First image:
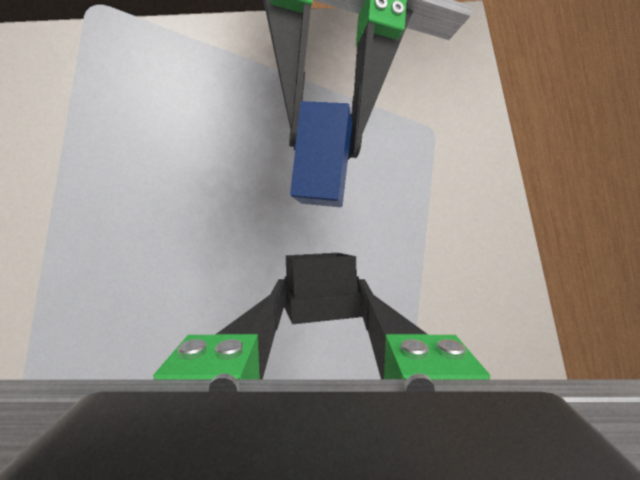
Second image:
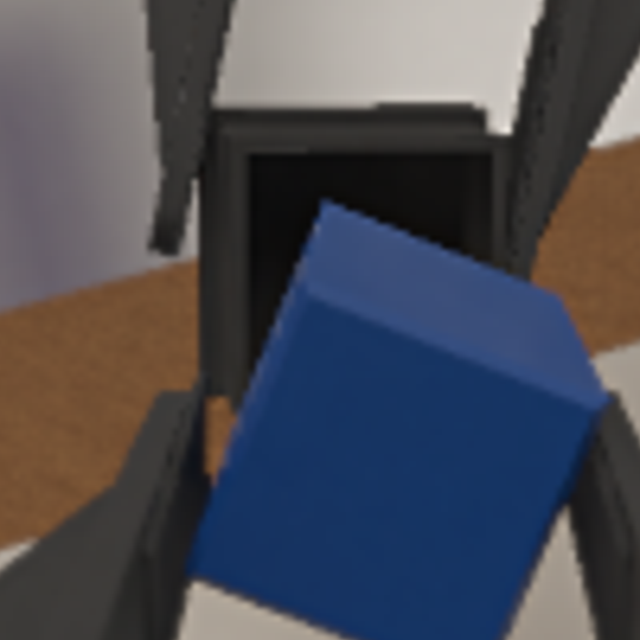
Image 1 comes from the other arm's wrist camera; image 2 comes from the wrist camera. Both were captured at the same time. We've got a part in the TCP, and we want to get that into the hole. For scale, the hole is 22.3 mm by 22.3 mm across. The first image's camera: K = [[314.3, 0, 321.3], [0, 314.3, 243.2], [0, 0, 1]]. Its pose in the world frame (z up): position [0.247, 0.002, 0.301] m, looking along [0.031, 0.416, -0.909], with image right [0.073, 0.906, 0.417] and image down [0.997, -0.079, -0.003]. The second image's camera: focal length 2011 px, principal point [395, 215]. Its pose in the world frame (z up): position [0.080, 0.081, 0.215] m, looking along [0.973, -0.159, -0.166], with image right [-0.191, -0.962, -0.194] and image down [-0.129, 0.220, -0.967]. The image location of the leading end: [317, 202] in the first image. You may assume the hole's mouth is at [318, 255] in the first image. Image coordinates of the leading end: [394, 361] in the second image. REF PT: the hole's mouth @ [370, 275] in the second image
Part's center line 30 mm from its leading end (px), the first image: [325, 133]
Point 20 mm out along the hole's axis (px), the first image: [316, 207]
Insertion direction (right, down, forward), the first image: [0.04, 1.00, 0.04]
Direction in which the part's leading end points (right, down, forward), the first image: [-0.11, 0.99, -0.01]
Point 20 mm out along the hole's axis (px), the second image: [407, 310]
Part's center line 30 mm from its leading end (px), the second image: [394, 454]
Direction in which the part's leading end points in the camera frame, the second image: [0.00, -0.13, 0.99]
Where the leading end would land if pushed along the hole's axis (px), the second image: [354, 315]
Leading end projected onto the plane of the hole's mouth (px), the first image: [319, 254]

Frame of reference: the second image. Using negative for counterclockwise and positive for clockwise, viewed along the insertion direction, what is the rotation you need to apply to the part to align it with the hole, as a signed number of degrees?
-22°

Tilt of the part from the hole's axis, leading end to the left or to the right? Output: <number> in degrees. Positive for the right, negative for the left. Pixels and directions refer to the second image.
9

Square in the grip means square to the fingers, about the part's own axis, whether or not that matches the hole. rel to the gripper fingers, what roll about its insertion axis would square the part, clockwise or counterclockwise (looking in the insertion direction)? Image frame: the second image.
counterclockwise

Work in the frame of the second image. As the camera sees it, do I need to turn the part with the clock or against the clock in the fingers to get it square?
against

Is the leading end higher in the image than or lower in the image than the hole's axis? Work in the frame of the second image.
Lower

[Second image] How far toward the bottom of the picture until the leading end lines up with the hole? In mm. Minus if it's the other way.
-3.6

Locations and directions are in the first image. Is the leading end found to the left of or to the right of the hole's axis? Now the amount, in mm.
Right, 0.6 mm

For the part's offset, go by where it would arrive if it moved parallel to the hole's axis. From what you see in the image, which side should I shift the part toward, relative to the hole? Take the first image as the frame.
The left

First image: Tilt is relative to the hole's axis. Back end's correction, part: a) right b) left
b
